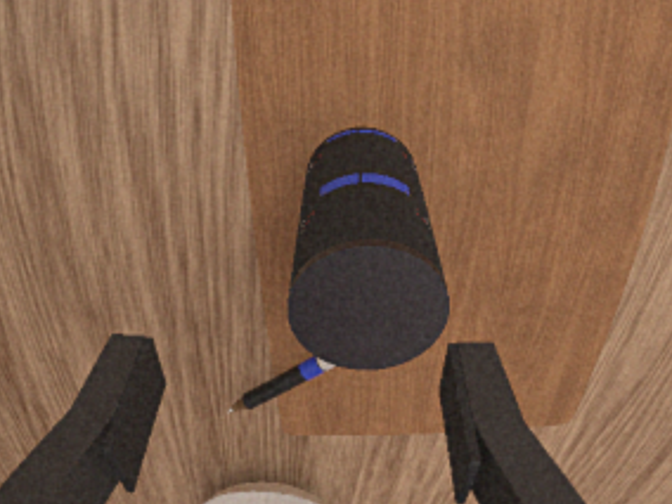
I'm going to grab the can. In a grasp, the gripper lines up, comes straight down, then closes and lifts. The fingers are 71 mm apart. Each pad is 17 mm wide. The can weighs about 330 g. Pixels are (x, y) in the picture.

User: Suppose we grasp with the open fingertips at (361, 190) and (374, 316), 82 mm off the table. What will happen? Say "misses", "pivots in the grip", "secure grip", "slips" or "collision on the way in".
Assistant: secure grip
